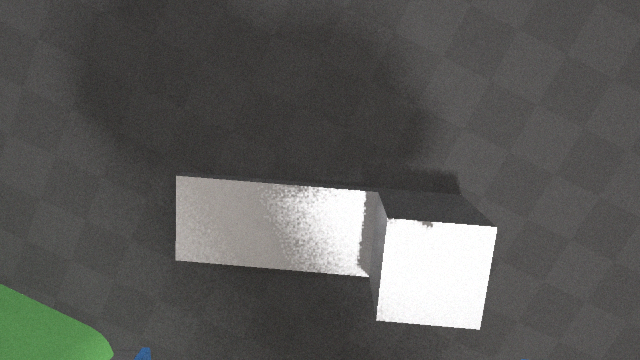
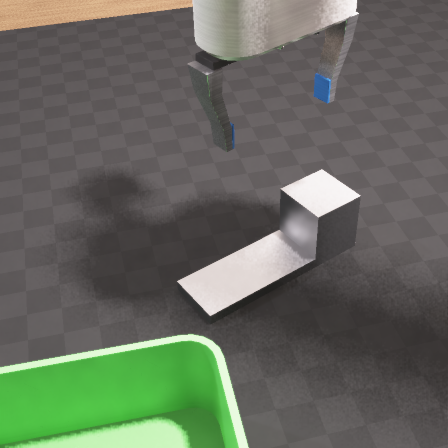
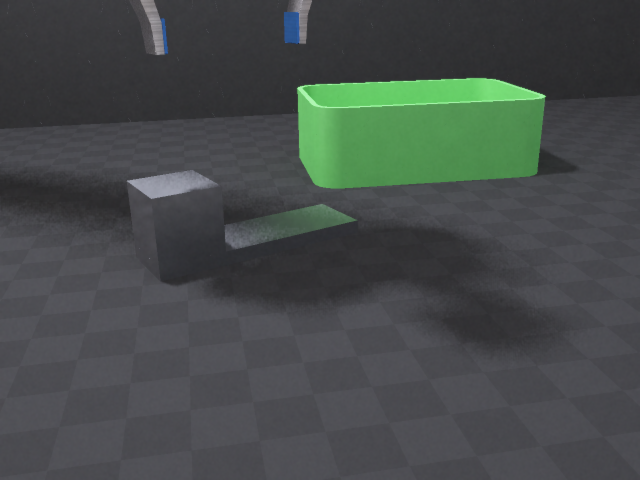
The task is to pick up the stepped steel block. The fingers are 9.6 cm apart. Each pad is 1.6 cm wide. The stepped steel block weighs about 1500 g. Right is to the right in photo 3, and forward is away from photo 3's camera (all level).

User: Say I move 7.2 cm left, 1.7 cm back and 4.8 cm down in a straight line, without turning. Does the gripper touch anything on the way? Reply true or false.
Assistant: false
